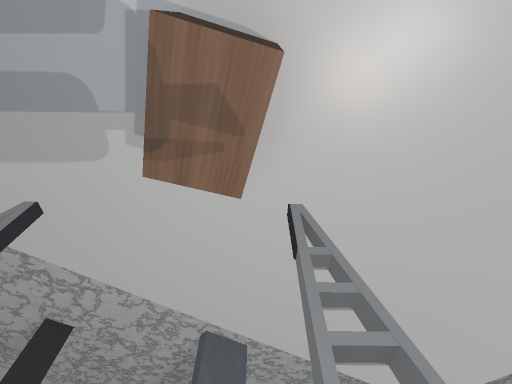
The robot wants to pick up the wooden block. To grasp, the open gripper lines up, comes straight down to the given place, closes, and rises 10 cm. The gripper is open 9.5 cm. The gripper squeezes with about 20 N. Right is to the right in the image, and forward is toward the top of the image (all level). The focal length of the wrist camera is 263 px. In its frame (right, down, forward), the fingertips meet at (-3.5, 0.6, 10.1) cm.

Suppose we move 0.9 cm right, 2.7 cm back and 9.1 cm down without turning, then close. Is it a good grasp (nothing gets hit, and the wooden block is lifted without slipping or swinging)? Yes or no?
No
